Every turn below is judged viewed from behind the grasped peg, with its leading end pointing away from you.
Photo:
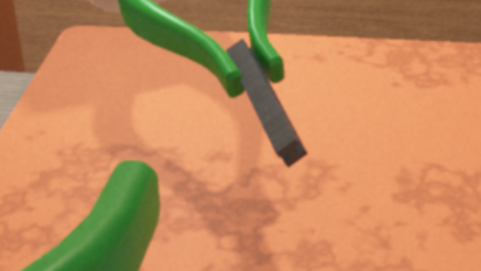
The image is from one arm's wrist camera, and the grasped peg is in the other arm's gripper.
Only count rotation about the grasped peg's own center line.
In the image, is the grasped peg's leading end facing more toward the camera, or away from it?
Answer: toward
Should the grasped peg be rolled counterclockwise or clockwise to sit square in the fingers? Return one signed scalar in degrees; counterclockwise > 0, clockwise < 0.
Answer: 25
